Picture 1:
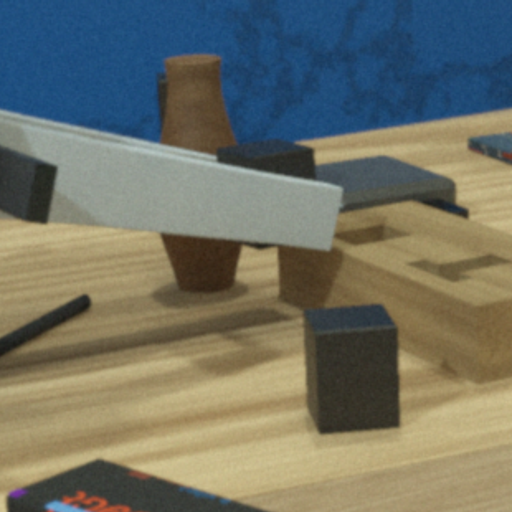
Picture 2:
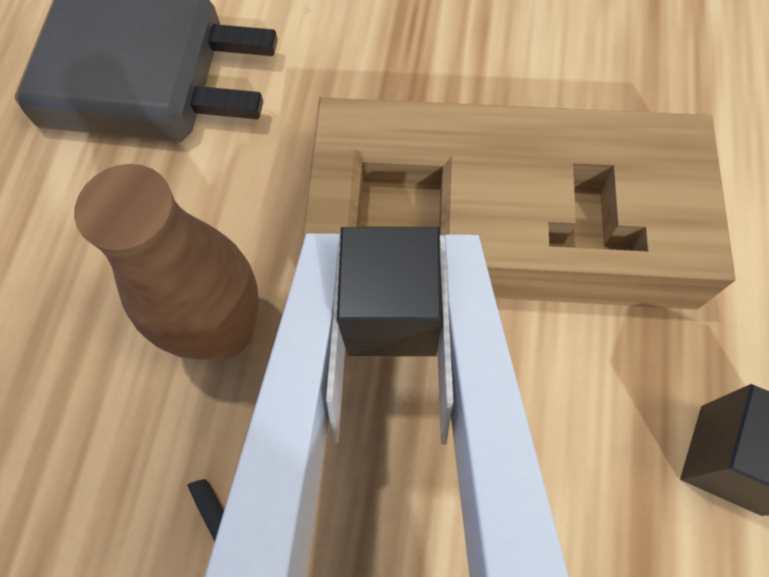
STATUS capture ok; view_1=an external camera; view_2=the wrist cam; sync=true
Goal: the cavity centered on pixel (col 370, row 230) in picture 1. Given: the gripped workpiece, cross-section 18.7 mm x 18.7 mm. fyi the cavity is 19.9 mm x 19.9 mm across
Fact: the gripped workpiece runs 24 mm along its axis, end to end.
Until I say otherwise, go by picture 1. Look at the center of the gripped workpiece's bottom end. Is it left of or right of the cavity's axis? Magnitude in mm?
26.9 mm left
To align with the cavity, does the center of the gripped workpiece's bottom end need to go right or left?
Right
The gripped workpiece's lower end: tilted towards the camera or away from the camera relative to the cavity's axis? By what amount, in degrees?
1.2 degrees towards
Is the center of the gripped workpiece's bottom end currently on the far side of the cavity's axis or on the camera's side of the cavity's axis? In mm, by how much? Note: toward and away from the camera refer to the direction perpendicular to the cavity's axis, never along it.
15.2 mm to the camera's side
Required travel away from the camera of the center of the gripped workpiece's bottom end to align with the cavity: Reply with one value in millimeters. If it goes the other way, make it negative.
15.2
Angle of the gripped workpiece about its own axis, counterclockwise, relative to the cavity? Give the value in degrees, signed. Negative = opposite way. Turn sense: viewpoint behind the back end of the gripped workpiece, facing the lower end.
2.8
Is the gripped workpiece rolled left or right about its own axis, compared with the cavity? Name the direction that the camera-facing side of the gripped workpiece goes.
Right
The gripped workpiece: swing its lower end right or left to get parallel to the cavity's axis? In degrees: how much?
0.6 degrees left
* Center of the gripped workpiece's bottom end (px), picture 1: (270, 239)
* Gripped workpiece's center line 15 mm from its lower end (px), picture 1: (266, 182)
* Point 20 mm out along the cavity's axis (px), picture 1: (368, 157)
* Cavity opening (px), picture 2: (400, 195)
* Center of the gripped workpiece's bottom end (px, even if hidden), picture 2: (392, 315)
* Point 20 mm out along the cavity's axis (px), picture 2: (401, 148)
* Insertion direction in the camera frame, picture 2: [0.01, 0.36, 0.93]
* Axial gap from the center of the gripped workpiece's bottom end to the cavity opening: 2.5 mm
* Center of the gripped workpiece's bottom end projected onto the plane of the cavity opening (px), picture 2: (392, 318)
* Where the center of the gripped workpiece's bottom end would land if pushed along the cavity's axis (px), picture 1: (270, 248)
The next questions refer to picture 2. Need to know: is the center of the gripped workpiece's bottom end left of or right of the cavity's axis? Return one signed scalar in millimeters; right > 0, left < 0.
-1.4
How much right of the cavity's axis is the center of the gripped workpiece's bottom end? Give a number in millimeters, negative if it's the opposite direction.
-1.4
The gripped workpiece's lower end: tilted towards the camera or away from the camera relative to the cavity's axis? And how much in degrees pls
0.1 degrees towards
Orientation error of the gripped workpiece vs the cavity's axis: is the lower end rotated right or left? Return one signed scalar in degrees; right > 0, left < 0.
1.3
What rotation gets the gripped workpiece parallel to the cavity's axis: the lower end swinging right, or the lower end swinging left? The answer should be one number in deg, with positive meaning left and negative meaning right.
1.3
